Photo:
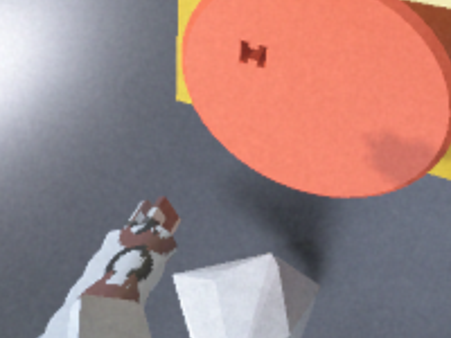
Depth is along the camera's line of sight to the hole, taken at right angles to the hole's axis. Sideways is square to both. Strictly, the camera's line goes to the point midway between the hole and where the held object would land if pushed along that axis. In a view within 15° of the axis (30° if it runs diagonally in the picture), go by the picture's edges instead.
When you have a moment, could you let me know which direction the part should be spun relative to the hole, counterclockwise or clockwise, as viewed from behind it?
Clockwise

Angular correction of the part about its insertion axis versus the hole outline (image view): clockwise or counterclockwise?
clockwise

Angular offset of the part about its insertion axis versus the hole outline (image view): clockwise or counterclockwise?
counterclockwise

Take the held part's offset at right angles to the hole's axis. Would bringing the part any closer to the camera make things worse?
Yes

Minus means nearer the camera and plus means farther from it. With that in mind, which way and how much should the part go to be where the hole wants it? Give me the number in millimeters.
+1 mm

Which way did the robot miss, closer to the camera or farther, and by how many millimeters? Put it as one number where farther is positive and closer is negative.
-1 mm

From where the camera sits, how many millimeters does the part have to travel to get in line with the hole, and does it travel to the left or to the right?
1 mm, to the left
